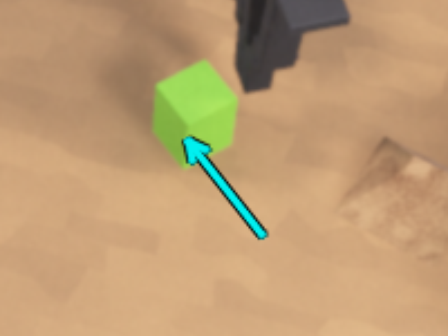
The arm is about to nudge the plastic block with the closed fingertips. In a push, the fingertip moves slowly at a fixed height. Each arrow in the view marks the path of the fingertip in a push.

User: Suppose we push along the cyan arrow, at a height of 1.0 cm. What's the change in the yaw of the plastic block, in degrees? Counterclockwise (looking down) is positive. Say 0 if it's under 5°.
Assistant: -23
